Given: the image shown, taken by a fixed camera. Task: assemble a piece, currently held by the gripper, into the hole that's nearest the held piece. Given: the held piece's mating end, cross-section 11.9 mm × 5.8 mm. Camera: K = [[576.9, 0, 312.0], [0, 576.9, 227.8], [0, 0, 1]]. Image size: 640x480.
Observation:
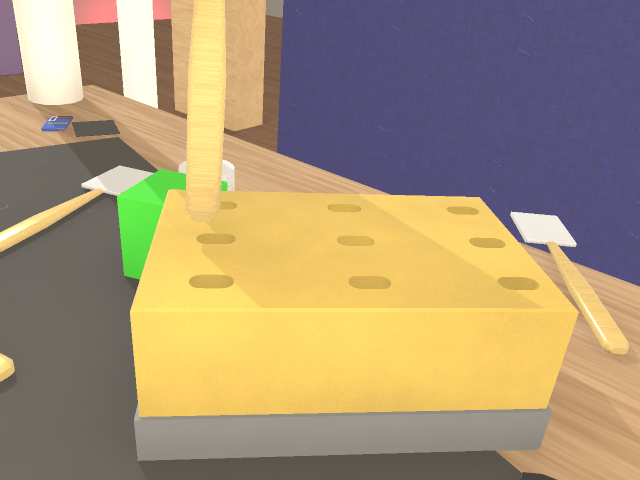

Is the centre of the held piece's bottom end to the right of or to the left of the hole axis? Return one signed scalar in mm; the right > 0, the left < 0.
-5
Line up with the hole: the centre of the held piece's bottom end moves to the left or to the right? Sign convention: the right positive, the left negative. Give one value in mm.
5
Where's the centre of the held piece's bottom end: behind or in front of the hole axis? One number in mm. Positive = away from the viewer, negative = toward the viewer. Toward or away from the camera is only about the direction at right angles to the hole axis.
2
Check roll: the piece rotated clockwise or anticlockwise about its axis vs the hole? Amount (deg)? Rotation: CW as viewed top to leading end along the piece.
0°
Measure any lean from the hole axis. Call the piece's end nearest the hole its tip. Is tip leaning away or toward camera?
toward
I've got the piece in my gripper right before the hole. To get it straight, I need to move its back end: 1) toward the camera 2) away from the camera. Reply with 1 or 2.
1
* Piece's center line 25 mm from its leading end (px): (204,152)
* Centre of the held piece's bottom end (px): (202,220)
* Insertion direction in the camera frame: [-0.07, 0.89, 0.45]
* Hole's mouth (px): (216,238)
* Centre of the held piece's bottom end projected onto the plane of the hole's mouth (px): (202,235)
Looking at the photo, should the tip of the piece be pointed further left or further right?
It should be pointed further right.
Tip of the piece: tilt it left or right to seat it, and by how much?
Right by 3°
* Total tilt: 3°
